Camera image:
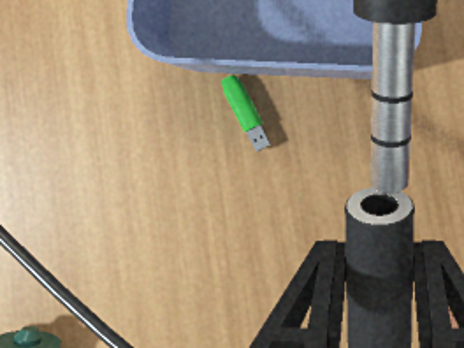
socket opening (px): (379, 204)
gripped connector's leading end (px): (389, 186)
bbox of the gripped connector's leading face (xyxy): [375, 179, 402, 194]
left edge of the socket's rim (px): (360, 204)
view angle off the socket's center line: 56 degrees
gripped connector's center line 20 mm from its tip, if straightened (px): (389, 72)
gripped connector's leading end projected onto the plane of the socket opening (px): (389, 217)
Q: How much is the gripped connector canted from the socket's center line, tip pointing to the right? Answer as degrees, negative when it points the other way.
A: -1
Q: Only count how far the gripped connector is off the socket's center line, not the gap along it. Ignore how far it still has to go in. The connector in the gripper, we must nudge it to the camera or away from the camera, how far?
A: Away from the camera, 3.7 mm.
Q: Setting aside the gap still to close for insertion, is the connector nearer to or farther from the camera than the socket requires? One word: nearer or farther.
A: nearer
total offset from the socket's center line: 4.0 mm
